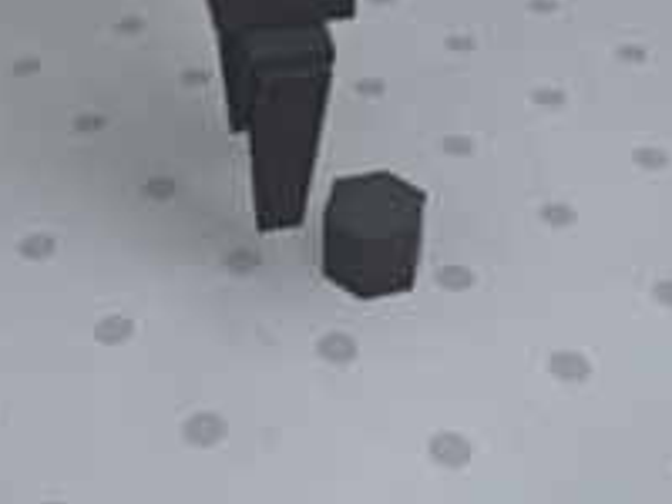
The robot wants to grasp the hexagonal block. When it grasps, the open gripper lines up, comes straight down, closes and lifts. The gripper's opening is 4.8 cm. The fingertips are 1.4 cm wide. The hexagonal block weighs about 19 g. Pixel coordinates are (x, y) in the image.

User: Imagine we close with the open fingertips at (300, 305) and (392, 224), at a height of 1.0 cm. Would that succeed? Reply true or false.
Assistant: false
